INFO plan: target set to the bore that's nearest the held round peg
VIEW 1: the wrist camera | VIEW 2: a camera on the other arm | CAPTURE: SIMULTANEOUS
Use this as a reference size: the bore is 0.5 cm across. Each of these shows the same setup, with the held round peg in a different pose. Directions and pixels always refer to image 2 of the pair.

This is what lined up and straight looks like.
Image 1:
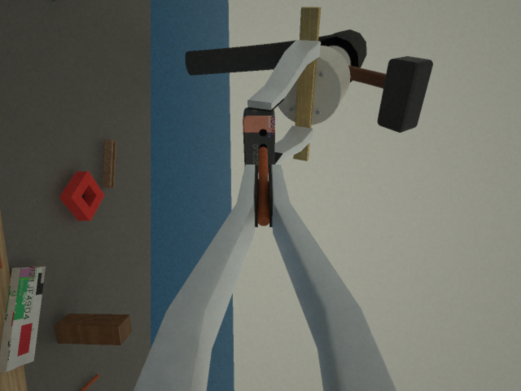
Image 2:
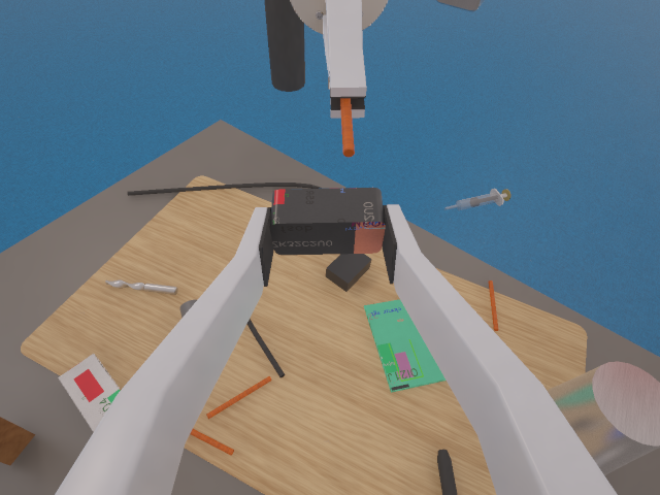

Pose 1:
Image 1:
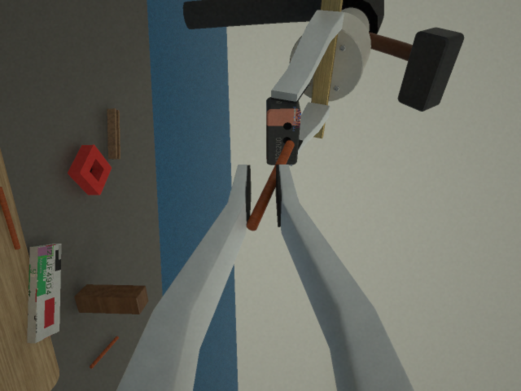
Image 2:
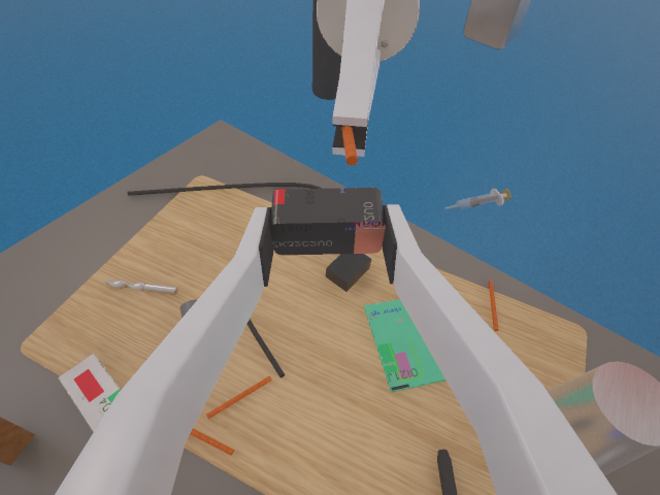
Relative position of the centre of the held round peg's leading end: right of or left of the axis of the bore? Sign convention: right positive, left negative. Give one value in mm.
1.1

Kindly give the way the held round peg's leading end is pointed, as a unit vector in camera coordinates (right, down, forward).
[0.03, 0.61, -0.79]

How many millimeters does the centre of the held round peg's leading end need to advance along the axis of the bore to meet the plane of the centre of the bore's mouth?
19.9 mm

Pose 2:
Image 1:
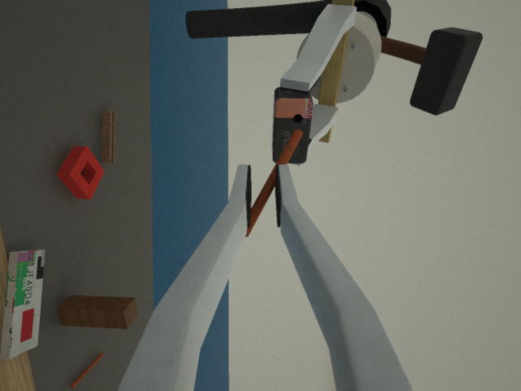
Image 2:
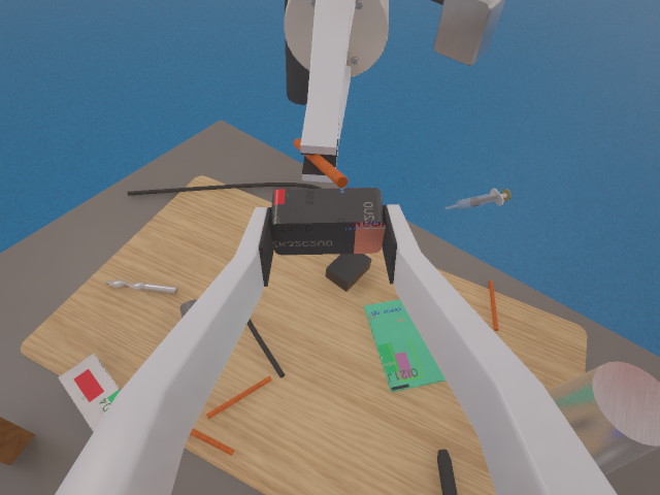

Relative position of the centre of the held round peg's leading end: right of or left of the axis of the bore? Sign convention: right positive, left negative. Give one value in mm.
-3.1

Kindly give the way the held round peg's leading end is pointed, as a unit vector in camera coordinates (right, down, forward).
[0.35, 0.45, -0.82]

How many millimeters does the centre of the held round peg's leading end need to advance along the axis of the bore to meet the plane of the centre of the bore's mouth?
8.7 mm

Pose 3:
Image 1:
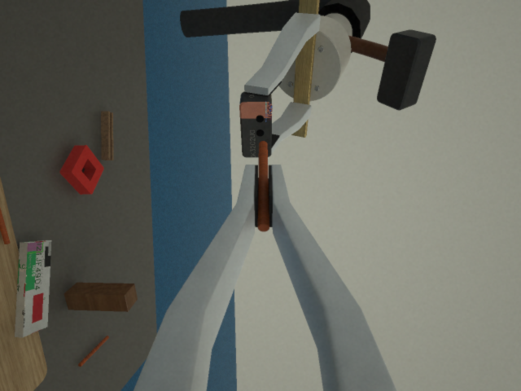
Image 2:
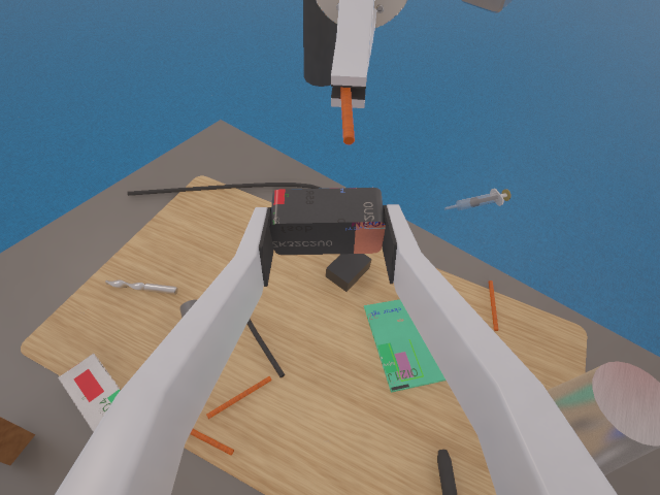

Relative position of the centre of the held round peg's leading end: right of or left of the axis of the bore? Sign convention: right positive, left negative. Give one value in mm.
0.4

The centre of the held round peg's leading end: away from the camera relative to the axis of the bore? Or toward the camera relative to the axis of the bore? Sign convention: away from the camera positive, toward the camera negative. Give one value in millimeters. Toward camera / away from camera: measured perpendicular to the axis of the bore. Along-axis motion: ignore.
-1.8

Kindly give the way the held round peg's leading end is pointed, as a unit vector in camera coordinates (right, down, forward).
[0.02, 0.83, -0.56]

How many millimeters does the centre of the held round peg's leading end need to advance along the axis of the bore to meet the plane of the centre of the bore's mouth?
29.4 mm
